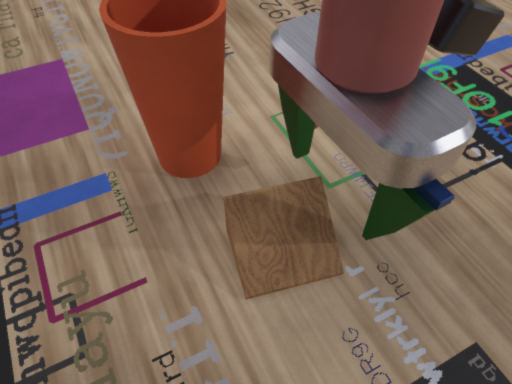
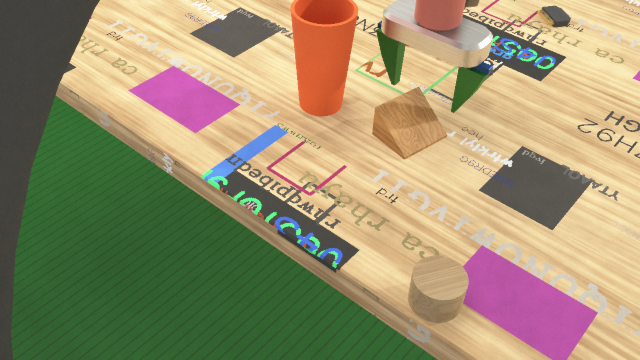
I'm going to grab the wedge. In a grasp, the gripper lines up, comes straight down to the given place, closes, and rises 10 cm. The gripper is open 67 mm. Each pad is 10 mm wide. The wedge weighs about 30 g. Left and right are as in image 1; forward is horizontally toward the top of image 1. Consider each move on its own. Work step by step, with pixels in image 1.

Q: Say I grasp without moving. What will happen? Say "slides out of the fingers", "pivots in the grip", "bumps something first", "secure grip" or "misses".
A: Open fingertips: [302, 156] and [368, 232]
Their height above the table: 18 mm
Way in: clear.
Between the pads: nothing. They close 3 mm to the side of it.
Answer: misses

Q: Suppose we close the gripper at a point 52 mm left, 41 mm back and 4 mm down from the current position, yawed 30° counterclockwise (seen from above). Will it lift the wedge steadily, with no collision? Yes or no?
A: Open fingertips: [195, 228] and [300, 282]
Their height above the table: 14 mm
Way in: clear.
The fingers overlap it by 10 mm from their tips.
They meet a corner or a slope.
That's too steep for friction to hold.
Answer: No

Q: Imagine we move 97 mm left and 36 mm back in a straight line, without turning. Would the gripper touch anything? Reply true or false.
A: Path of the gripper's tip: [333, 191] to [163, 242]
Height above the table: 18 mm to 18 mm
After 33 mm, a finger hits the cup at [218, 74].
Answer: true
